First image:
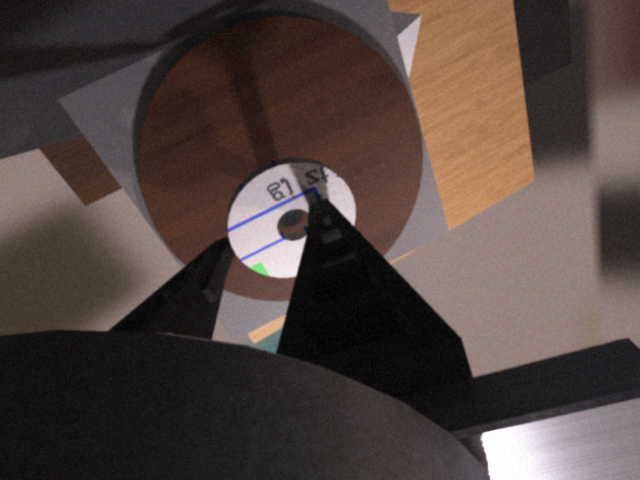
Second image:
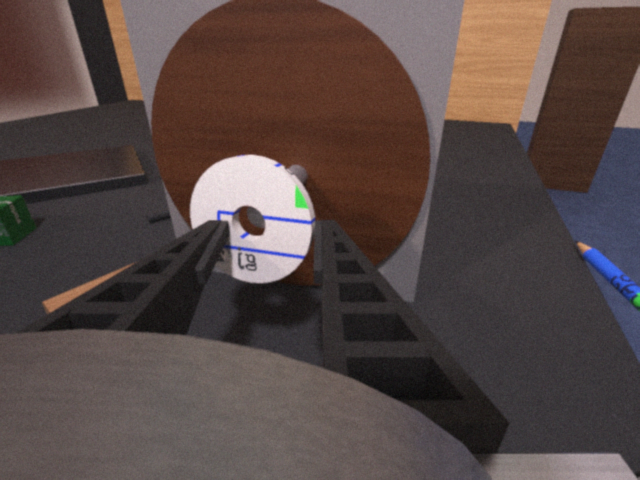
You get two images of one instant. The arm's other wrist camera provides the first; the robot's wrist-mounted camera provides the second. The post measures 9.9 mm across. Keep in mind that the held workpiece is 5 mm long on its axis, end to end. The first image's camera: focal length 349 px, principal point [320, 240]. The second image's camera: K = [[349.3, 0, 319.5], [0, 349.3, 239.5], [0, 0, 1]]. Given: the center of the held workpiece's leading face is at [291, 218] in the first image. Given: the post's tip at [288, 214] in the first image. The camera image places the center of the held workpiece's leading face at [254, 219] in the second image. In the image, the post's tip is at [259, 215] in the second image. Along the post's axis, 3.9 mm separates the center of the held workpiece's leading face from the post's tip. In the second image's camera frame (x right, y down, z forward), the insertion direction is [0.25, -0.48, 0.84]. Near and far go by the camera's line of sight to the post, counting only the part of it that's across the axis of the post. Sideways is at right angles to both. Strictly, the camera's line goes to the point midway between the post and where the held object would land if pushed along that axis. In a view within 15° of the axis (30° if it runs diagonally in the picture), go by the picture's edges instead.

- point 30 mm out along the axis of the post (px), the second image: [218, 260]
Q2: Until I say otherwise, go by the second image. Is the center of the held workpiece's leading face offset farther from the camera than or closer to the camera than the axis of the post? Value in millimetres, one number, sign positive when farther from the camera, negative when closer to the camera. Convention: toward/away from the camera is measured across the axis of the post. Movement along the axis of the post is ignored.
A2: -0.1
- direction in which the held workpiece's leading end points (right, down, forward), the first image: [-0.30, -0.52, 0.80]
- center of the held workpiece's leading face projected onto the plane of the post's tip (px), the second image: [259, 214]
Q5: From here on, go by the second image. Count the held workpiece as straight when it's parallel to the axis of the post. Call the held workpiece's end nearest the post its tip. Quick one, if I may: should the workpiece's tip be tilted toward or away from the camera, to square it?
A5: Toward
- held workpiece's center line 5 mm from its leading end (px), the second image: [248, 223]
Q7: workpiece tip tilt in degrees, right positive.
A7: 7
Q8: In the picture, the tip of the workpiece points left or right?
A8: right
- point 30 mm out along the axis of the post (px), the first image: [304, 249]
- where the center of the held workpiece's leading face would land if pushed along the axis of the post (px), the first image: [289, 214]
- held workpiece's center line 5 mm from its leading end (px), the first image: [295, 225]
